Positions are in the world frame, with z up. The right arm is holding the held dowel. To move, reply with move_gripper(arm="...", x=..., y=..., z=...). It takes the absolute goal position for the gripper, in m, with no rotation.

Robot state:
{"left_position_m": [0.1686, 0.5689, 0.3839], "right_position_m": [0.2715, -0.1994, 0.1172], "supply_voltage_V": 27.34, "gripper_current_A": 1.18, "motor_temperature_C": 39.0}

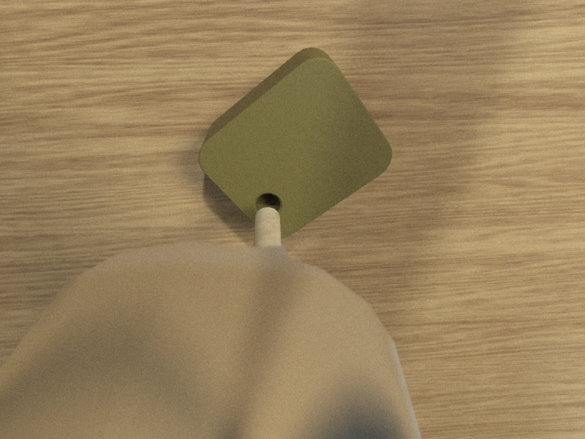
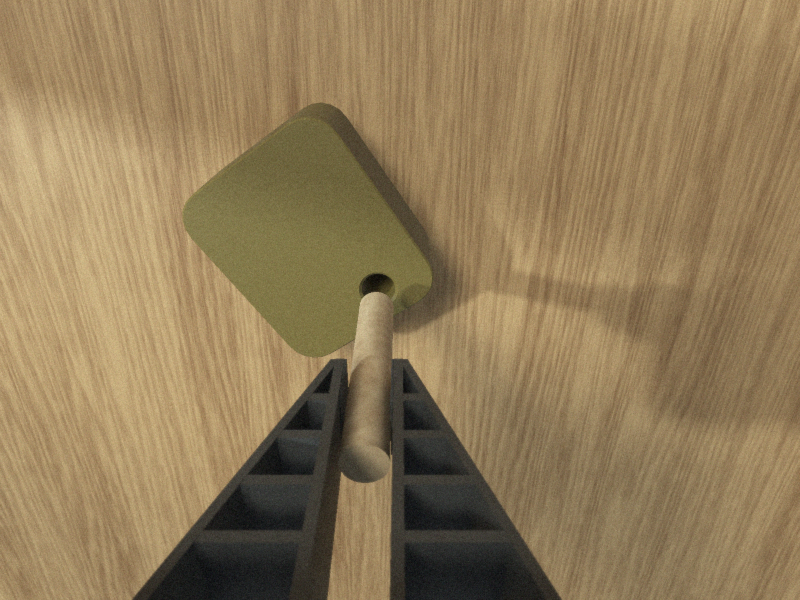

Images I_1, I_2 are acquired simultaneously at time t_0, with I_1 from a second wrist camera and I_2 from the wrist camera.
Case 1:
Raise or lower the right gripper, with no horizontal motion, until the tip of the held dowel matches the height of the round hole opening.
move_gripper(arm="right", x=0.2715, y=-0.1994, z=0.1051)
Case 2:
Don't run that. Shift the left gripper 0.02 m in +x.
move_gripper(arm="left", x=0.1886, y=0.5689, z=0.3839)
